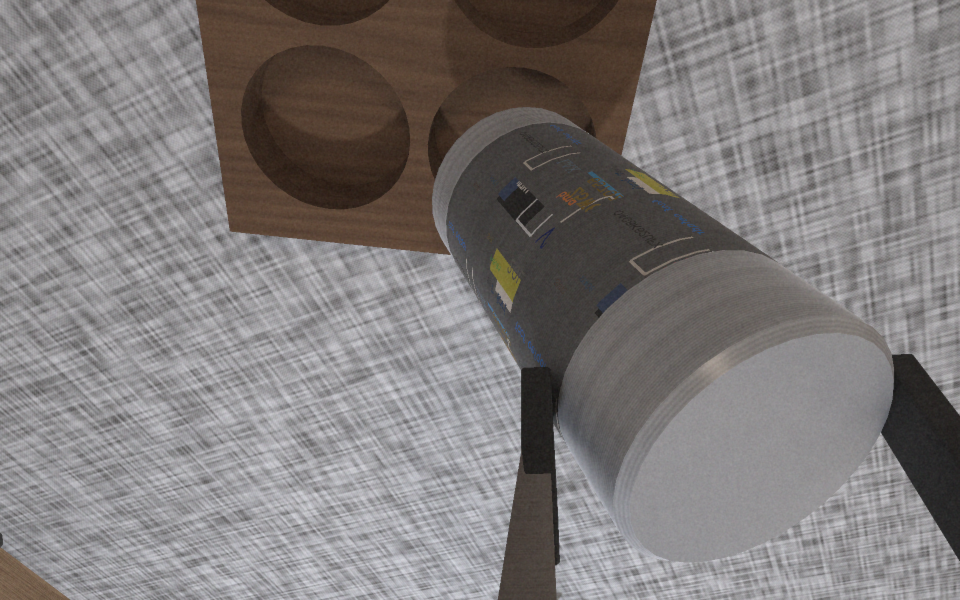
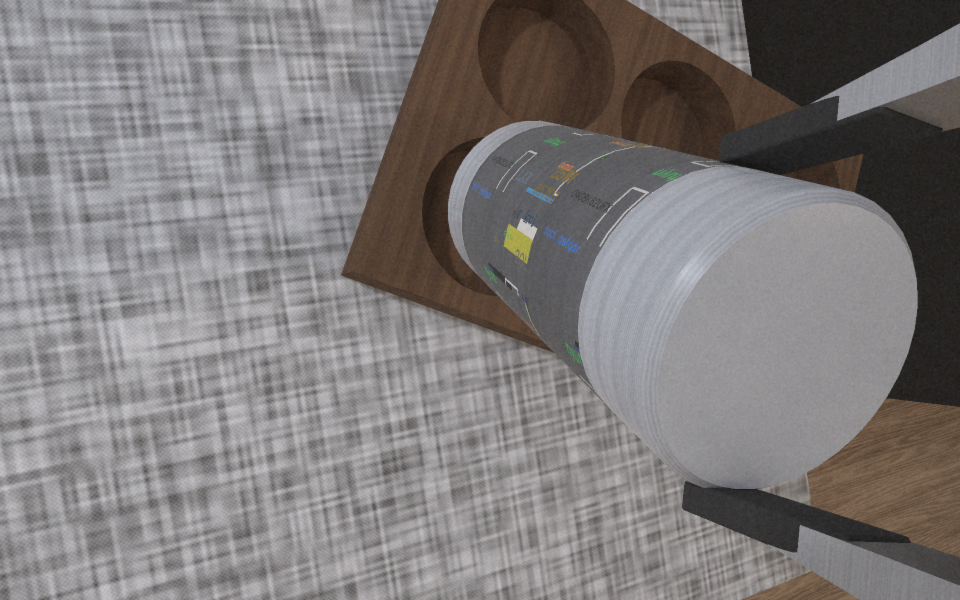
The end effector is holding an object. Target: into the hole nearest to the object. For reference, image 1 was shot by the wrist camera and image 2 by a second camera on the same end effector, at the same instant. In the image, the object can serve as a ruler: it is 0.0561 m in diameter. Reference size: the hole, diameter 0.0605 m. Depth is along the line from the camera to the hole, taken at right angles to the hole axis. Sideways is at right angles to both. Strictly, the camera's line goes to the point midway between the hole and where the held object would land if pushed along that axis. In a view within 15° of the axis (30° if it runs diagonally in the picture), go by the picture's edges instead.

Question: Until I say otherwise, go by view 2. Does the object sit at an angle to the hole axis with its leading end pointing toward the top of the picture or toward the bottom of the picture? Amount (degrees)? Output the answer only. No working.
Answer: Up, 18.6°

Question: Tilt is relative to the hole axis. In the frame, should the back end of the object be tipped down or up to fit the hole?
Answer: up

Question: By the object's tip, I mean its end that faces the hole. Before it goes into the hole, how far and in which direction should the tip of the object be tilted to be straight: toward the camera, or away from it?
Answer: 10.7° toward the camera

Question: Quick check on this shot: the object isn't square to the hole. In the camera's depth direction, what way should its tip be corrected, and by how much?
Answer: Toward the camera, 10.7°

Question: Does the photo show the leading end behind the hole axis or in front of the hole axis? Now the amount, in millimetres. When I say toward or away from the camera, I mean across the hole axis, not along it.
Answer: In front, 2.2 mm

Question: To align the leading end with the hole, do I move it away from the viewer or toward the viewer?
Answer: Away
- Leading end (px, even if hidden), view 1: (514, 192)
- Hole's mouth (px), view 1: (511, 153)
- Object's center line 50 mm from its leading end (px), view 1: (581, 263)
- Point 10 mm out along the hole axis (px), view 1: (511, 164)
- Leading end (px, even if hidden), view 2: (526, 206)
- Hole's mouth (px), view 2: (498, 216)
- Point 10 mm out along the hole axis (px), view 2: (509, 212)
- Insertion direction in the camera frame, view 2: [-0.37, 0.03, 0.93]
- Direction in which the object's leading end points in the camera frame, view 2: [-0.30, -0.33, 0.89]
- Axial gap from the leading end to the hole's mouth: 28.4 mm
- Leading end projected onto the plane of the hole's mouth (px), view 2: (494, 218)
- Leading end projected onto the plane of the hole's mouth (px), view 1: (515, 158)
